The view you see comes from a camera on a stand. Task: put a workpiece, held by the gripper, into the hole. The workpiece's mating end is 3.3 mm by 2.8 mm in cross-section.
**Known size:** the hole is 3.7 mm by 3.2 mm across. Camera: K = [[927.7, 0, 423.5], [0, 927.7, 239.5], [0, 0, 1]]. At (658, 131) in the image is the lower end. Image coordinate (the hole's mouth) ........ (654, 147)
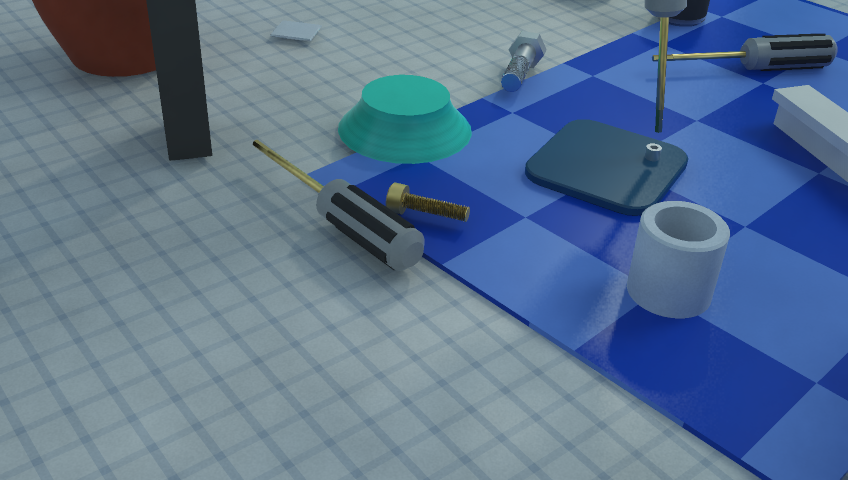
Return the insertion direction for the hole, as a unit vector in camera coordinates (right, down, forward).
[-0.04, 0.81, 0.59]
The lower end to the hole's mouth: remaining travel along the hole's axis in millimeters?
7 mm
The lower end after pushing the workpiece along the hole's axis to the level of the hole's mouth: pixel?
(655, 146)
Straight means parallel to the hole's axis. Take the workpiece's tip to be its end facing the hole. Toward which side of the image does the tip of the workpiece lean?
Right
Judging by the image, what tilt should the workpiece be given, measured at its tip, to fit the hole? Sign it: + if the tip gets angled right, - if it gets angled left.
-8.0°
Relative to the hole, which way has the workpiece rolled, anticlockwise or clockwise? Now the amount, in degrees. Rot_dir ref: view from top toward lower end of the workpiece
Hard to tell from this view: probably between 26.0 degrees clockwise and 32.0 degrees anticlockwise. I'd look again from closer, or from another side.
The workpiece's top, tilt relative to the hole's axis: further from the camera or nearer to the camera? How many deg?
4.4 degrees further
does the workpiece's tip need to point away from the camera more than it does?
yes
